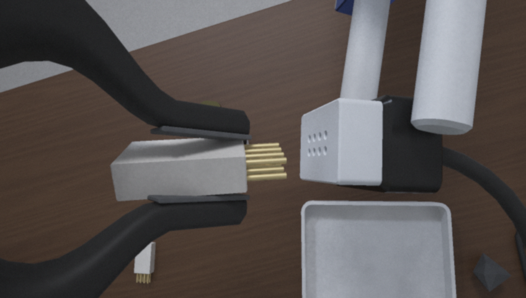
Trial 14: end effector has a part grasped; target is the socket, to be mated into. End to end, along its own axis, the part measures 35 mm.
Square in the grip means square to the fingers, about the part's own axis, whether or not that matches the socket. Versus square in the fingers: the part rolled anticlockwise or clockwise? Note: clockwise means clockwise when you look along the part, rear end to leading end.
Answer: Clockwise

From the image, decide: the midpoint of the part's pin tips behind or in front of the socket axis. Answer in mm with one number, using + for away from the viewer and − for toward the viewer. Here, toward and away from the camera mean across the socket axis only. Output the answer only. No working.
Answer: -1.3

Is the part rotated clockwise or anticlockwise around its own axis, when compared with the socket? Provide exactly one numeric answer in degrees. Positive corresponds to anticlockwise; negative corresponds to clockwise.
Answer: -21

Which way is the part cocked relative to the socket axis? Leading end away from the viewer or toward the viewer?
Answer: Toward

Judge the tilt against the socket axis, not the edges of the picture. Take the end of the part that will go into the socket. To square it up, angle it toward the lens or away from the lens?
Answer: Away from the lens

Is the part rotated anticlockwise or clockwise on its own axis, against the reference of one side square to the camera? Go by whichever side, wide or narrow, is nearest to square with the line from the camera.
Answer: Clockwise
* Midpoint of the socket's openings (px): (316, 144)
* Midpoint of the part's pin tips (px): (282, 159)
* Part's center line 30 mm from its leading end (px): (148, 167)
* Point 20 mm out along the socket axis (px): (233, 140)
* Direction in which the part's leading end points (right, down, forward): [0.99, -0.06, 0.09]
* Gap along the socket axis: 8.8 mm
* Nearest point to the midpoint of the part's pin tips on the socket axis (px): (281, 142)
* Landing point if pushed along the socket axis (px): (318, 161)
